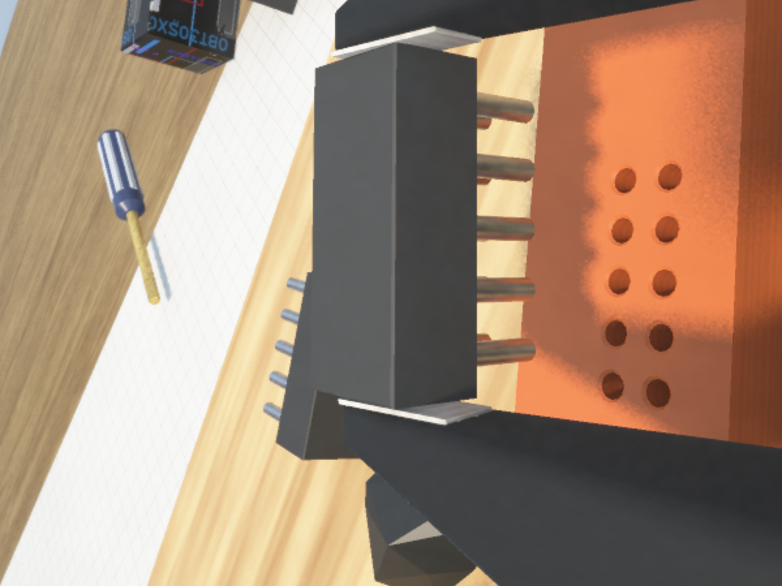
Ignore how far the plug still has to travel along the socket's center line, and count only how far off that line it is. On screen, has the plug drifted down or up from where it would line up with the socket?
Up
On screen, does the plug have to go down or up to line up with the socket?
Down
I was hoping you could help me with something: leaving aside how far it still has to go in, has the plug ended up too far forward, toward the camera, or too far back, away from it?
back
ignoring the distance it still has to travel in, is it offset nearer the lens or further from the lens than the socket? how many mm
further from the lens, 5.0 mm
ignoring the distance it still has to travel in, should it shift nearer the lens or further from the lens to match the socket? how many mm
nearer the lens, 5.0 mm
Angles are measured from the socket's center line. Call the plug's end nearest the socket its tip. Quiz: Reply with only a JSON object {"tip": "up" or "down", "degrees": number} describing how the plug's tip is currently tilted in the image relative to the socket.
{"tip": "up", "degrees": 7}
